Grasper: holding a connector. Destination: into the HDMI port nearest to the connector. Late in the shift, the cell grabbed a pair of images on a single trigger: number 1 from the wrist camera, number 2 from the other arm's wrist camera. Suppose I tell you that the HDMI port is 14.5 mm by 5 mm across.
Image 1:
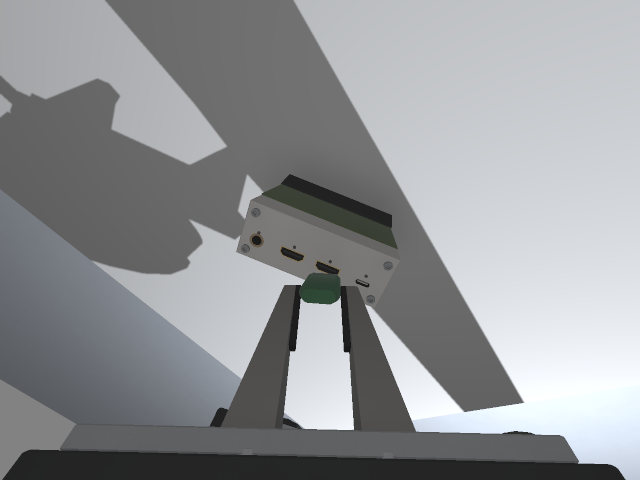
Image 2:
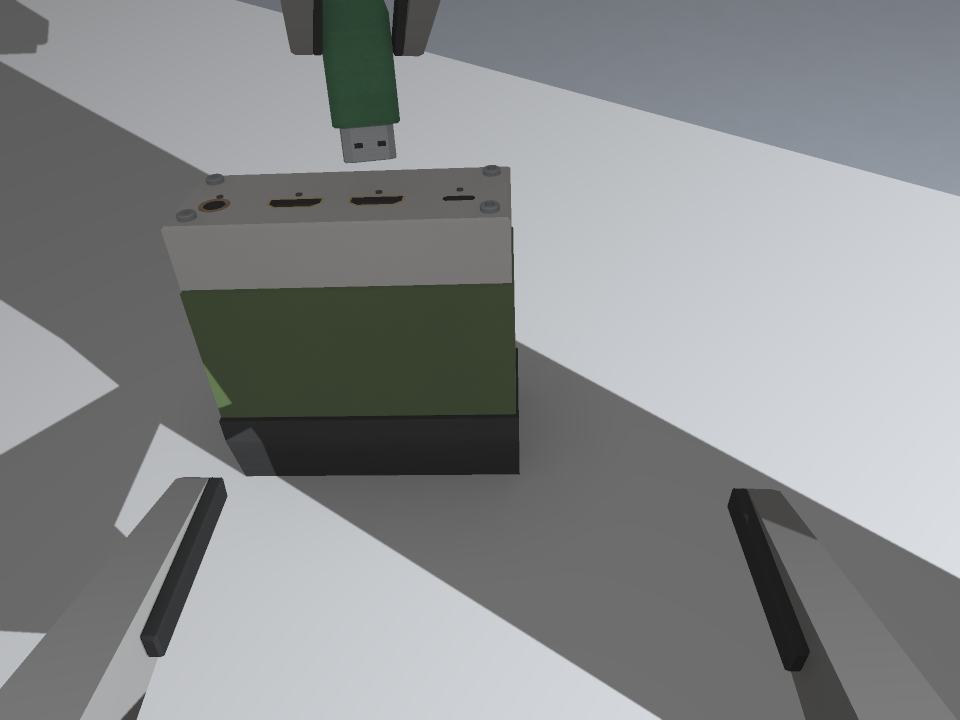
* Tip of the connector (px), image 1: (324, 277)
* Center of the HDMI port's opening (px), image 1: (327, 268)
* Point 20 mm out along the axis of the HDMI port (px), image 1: (322, 284)
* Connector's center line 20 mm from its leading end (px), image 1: (322, 285)
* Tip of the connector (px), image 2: (370, 160)
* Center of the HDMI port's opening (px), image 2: (376, 200)
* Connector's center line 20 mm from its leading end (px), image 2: (361, 81)
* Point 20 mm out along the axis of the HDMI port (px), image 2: (366, 129)
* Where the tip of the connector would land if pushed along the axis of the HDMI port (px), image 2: (376, 200)
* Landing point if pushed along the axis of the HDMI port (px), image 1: (327, 268)
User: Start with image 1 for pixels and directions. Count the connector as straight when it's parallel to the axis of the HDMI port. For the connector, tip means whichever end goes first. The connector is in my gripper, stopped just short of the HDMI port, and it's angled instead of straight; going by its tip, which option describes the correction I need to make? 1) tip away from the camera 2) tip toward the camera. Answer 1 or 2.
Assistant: 2
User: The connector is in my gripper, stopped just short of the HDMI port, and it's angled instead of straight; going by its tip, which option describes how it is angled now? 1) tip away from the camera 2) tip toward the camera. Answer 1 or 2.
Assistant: 1
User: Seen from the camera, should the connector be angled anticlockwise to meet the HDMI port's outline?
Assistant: No
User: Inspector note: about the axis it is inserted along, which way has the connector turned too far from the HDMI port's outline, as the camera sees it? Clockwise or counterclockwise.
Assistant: counterclockwise
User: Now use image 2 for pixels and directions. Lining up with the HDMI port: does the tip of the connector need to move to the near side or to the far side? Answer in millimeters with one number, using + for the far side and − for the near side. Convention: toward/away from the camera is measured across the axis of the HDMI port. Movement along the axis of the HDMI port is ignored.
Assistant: -0.2
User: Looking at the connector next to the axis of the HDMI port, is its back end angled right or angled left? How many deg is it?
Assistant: Right, 1°
